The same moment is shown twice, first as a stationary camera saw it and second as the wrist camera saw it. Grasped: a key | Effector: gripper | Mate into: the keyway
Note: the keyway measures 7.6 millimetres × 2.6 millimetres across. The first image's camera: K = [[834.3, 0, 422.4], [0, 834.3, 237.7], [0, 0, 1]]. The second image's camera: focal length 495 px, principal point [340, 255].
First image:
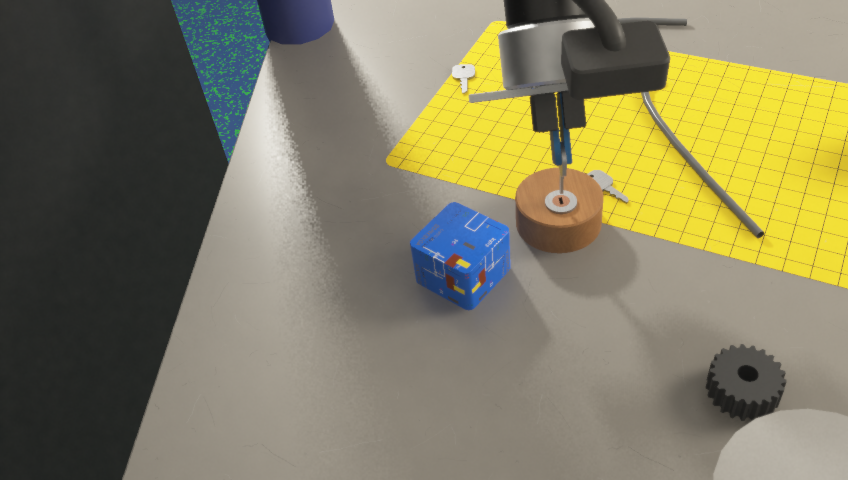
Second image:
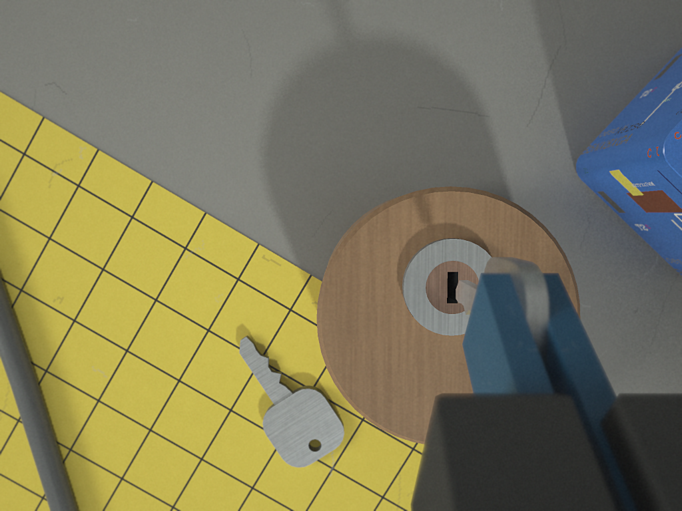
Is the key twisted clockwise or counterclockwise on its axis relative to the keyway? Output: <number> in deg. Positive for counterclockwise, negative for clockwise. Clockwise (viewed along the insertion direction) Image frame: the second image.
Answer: 0

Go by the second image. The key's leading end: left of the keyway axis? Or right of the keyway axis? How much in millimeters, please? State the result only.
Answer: 0.0 mm

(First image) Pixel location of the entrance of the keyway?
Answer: [561, 200]

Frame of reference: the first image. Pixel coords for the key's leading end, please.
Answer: [561, 193]

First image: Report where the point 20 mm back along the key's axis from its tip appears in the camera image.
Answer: [561, 172]

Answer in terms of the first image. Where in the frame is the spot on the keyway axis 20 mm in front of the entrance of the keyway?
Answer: [561, 180]

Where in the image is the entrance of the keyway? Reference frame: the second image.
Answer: [452, 287]

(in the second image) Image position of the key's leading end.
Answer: [460, 293]

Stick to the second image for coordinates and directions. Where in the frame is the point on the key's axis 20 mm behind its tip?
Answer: [486, 310]

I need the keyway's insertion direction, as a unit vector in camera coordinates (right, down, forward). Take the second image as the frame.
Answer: [0.00, -0.08, 1.00]

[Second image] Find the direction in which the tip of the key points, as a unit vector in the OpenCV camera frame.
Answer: [0.00, -0.08, 1.00]

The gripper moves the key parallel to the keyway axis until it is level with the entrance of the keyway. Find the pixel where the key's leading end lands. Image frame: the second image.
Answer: [452, 288]

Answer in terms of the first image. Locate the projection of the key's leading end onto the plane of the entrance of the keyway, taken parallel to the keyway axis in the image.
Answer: [560, 200]
